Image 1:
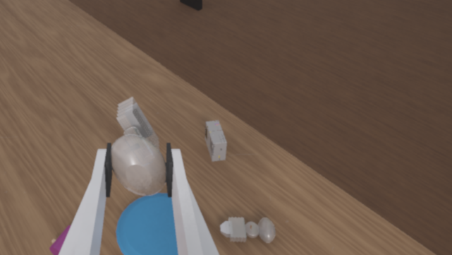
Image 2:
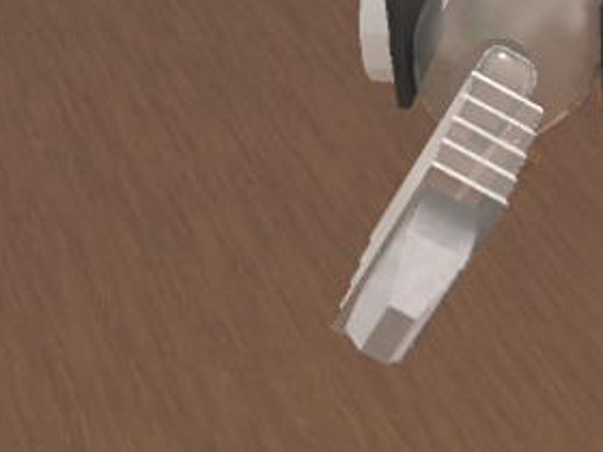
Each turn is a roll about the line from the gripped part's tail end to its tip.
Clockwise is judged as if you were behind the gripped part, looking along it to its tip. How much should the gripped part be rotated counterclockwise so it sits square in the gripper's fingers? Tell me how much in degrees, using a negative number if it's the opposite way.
-30
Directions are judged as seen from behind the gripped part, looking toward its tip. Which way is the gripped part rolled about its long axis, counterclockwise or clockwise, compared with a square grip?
counterclockwise
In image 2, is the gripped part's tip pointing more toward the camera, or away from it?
toward
